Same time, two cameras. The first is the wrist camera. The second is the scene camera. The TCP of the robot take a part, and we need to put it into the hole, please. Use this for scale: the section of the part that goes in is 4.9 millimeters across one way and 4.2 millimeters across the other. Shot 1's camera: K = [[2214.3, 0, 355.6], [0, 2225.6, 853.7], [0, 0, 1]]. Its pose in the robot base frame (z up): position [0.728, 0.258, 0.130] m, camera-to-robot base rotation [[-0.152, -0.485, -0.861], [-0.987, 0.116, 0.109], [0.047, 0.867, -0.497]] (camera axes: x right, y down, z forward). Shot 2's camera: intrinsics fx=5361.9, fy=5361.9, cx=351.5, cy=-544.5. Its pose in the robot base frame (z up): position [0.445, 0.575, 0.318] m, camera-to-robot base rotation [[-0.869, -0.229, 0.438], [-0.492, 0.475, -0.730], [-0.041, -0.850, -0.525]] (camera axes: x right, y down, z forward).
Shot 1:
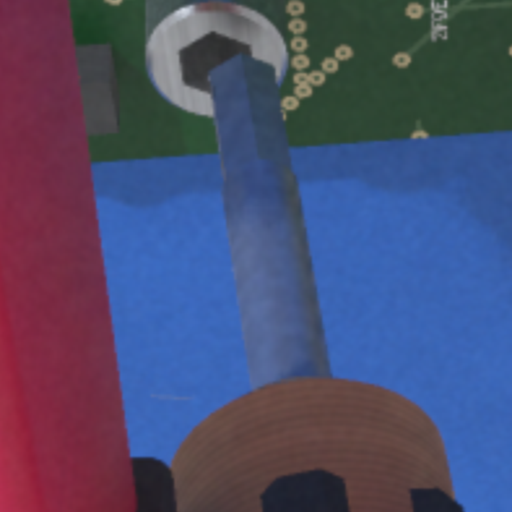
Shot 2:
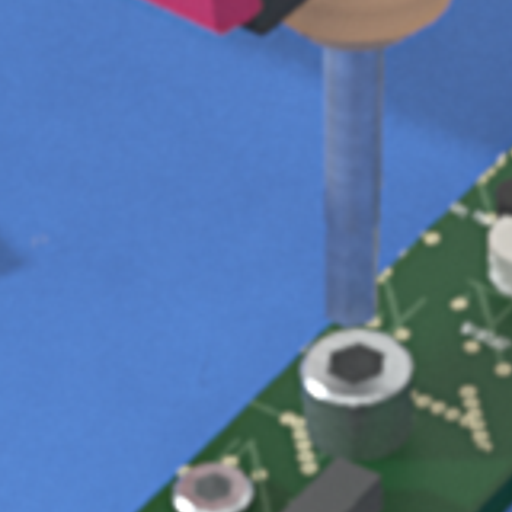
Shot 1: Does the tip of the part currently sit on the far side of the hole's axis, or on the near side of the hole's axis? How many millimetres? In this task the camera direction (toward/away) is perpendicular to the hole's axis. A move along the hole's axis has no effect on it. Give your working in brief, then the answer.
Shot 1: leading end at [242, 80], hole at [216, 65]
Shot 2: leading end at [351, 313], hole at [356, 363]
Let g be the gap along the axis, d the offset away from shot 1's camera, and s the offset to the right in shot 1
s ≈ 1.6 mm
In shot 1 it looks 0.9 mm out along the axis: 0.65 g + 0.76 d - 0.01 s = 0.9
In shot 2 it looks 4.2 mm out along the axis: 0.75 g - 0.44 d + 0.49 s = 4.2
Solving: g = 3.5 mm, d = -1.8 mm
Answer: Near side, 1.8 mm

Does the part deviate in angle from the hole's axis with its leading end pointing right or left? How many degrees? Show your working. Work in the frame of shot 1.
Leading end at [242, 80]
30 mm back along its center line: [300, 434]
If it were straight, that would be at [252, 440]
The difference has a component of 47.5 px right
At about 17.21 px/mm, that's 47.5 / 17.21 = 2.8 mm
Its rear end leans asin(2.8 / 30) = 5° that way, so its leading end points left
Answer: Left, 5°
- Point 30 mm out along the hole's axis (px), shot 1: [224, 414]
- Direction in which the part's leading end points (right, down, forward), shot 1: [-0.14, -0.86, 0.50]
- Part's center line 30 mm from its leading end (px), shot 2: [355, 19]
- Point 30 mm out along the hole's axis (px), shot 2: [341, 86]
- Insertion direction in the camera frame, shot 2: [0.04, 0.85, 0.53]
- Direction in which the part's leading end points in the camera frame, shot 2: [-0.01, 0.89, 0.46]
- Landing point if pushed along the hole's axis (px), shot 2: [352, 344]
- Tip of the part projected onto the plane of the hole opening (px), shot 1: [240, 43]

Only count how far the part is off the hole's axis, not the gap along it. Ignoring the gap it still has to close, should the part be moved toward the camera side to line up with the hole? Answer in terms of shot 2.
Yes

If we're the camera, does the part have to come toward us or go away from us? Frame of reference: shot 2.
toward us
